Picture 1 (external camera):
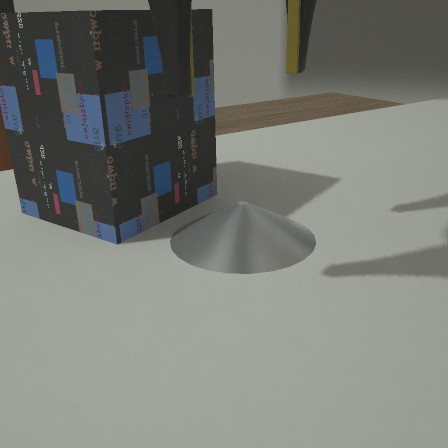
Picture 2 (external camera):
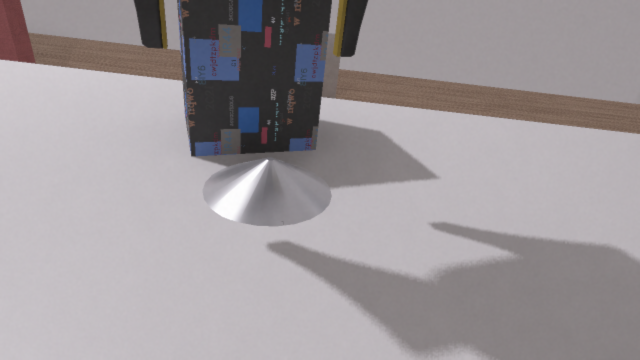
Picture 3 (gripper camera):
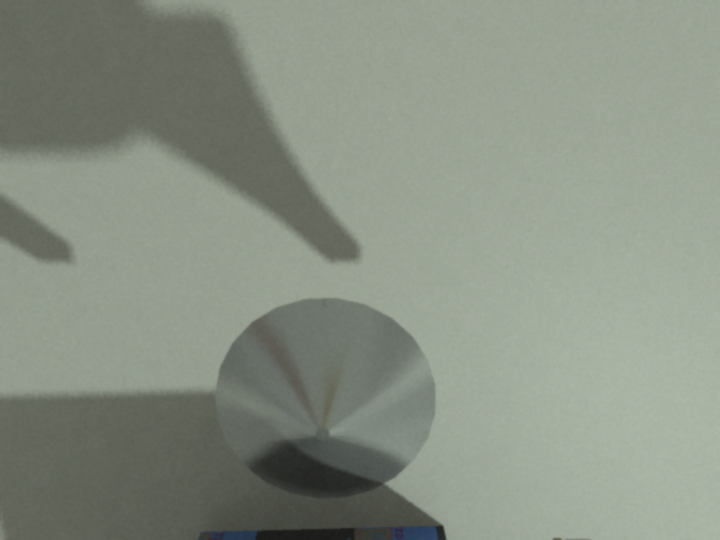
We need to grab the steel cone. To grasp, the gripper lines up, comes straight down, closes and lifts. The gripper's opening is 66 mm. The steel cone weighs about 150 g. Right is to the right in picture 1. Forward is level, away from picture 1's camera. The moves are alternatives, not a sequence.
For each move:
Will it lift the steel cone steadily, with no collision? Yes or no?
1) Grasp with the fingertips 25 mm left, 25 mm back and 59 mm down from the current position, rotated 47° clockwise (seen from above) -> No
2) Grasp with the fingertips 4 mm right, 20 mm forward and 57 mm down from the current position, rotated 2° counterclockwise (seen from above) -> No
